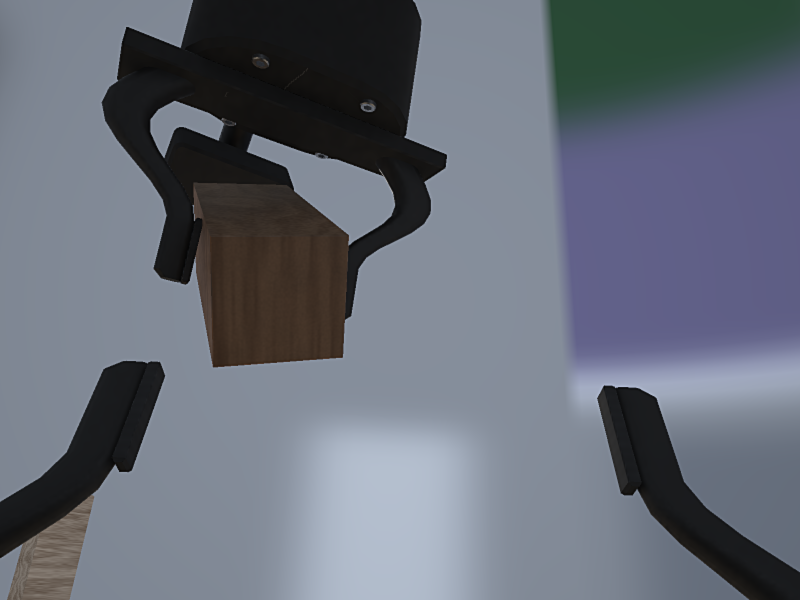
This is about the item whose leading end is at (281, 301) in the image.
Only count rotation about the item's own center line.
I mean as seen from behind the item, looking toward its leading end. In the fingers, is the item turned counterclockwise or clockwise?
clockwise

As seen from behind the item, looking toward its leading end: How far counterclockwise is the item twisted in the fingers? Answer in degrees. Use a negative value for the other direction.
-16.8
